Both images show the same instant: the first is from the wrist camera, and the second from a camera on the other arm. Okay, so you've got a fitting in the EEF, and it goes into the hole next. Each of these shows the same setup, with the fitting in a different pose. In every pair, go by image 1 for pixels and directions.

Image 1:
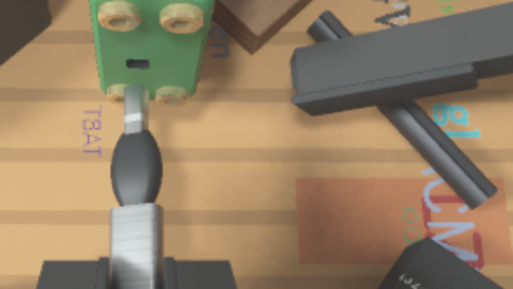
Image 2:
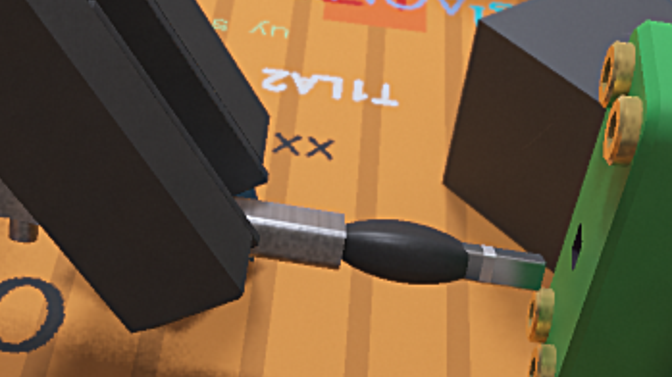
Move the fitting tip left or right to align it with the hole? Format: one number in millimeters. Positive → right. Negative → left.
0
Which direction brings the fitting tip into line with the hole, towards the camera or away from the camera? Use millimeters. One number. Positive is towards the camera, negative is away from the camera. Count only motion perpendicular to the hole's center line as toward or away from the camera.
+5
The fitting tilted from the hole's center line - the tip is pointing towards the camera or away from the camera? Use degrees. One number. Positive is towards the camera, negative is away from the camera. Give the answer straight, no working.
-3
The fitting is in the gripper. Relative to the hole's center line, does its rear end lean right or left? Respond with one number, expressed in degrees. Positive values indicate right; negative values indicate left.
+2
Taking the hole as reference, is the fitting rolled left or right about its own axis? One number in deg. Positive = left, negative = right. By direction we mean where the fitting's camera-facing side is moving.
+24
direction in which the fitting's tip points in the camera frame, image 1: [0.00, -0.95, 0.31]

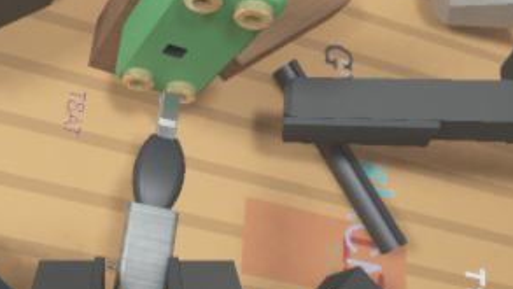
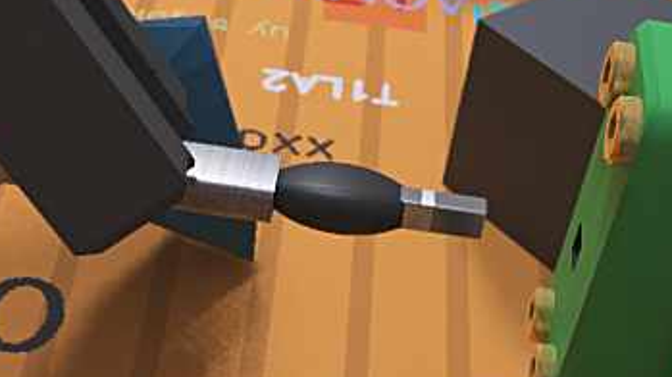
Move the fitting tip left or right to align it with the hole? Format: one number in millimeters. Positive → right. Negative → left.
-1
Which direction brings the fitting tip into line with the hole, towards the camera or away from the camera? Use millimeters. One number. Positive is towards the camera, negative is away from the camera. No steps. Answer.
-2
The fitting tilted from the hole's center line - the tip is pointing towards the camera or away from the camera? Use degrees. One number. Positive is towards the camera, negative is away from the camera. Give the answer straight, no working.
0
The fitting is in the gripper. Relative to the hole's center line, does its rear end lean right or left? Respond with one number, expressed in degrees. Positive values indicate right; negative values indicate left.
0
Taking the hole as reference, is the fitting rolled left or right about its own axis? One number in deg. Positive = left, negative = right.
+9
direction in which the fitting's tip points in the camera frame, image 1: [0.16, -0.92, 0.37]
